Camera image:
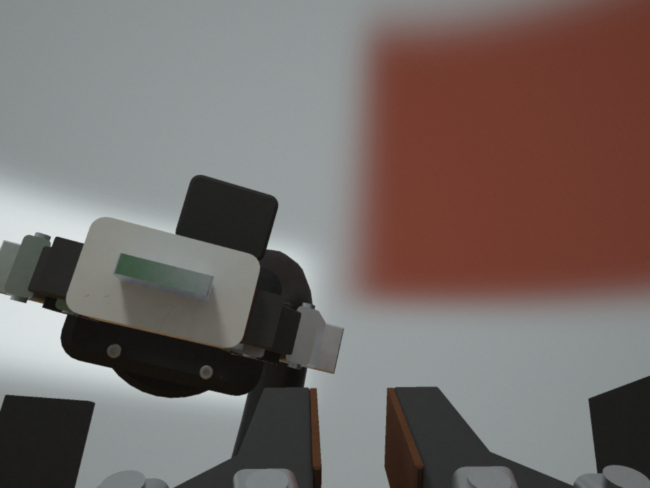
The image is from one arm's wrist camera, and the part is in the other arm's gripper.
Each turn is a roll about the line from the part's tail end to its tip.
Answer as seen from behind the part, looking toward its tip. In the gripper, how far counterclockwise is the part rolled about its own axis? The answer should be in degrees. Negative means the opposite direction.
-0.7
